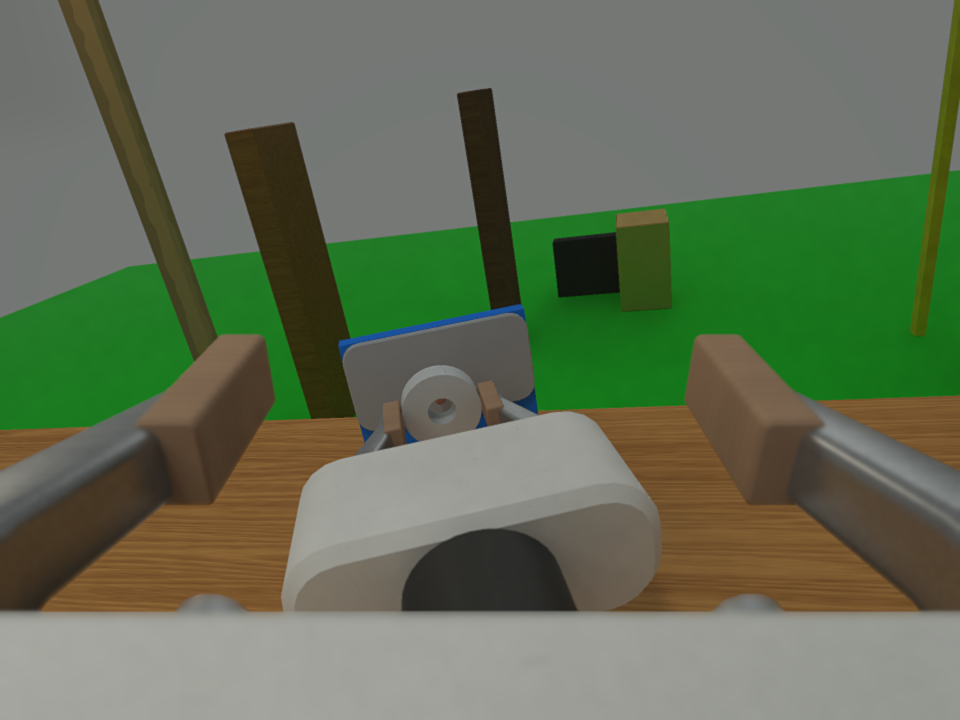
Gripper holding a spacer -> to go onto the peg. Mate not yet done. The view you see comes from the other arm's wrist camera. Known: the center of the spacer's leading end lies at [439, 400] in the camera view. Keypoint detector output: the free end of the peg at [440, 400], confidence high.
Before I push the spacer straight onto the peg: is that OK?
Yes. It's lined up and straight, so slide it straight on.
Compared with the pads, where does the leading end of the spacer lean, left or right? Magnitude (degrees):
0°
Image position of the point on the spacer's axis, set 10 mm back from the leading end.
[441, 408]
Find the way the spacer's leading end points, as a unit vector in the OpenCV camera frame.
[-0.16, -0.37, 0.92]
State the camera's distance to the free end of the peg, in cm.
33.2 cm
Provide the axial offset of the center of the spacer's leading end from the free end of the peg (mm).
1
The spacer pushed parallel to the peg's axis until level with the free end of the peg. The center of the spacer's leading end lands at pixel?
[439, 399]
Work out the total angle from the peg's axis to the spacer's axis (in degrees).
0
